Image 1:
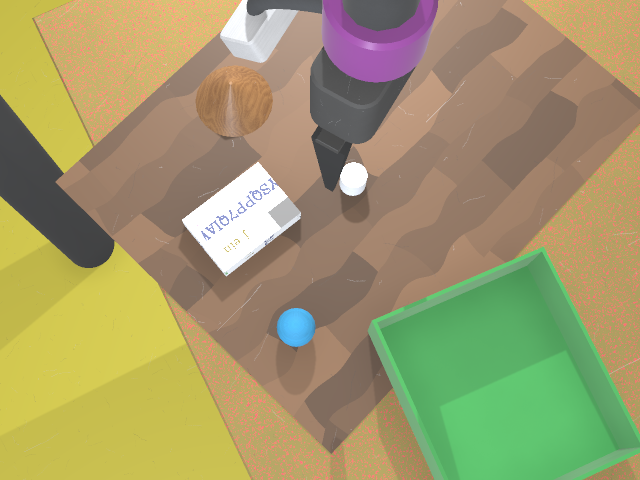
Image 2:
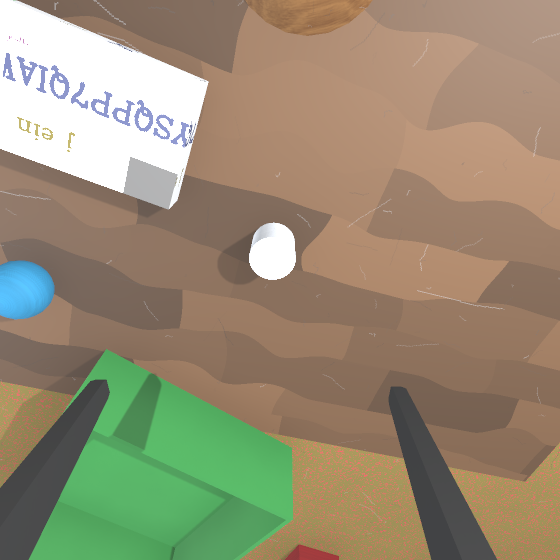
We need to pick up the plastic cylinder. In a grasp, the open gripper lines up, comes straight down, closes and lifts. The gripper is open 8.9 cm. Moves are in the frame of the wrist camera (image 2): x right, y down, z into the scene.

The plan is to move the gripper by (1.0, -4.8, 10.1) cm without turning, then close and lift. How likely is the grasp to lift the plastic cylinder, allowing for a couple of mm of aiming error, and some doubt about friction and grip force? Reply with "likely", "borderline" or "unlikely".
likely

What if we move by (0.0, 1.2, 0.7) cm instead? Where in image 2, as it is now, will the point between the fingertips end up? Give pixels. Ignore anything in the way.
(250, 419)

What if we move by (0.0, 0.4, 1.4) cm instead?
(251, 389)

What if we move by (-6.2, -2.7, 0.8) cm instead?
(67, 302)

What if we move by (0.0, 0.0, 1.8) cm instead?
(252, 374)

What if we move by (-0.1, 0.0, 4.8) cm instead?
(254, 358)

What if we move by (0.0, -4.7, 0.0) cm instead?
(248, 240)

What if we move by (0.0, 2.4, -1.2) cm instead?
(245, 484)
